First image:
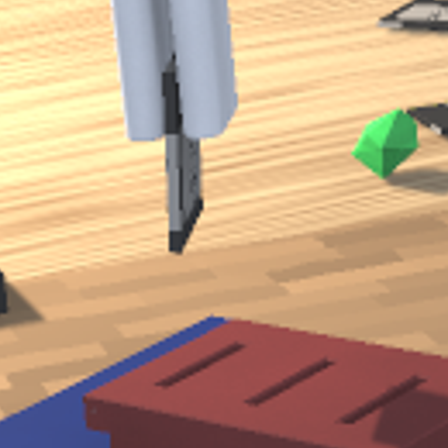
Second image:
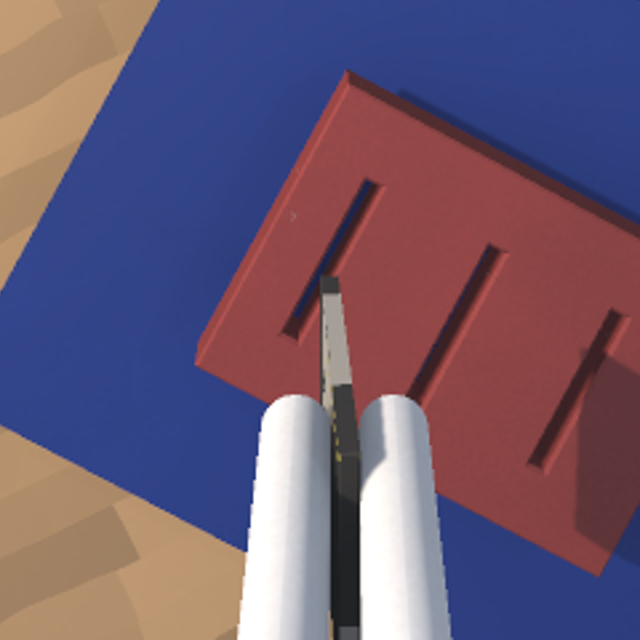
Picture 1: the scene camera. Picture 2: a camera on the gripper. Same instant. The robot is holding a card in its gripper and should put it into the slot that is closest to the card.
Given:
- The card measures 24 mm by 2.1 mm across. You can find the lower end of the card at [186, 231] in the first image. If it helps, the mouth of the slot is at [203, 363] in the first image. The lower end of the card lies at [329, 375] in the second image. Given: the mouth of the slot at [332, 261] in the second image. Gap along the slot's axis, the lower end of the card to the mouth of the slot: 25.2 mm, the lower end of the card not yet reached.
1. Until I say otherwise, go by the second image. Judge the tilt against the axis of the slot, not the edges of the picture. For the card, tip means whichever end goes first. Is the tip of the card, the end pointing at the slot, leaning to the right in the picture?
No

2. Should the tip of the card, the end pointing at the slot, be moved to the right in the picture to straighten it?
Yes

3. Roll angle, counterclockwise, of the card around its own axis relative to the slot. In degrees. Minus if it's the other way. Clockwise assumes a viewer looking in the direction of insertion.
29

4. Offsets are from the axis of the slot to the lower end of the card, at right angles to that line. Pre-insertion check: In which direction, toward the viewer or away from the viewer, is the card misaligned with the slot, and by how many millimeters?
Away from the viewer, 1.2 mm

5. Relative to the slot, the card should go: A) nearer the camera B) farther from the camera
A

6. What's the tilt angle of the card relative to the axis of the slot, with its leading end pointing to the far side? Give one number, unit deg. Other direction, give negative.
-1

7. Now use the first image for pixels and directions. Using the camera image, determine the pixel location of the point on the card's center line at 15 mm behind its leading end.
[183, 149]

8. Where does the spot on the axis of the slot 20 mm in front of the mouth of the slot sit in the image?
[194, 257]

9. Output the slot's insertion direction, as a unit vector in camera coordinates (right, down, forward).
[0.04, 0.93, 0.37]

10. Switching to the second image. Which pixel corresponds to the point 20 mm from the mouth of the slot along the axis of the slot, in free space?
[335, 341]

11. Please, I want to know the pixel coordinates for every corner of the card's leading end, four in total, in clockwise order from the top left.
[320, 275], [338, 274], [338, 474], [320, 475]

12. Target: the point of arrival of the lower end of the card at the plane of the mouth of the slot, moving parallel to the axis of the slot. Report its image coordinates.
[326, 270]

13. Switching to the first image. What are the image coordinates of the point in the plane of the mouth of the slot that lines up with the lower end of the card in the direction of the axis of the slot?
[197, 366]

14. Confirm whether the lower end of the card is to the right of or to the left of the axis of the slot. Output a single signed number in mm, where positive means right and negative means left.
-1.0

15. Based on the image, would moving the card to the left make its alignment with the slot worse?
Yes
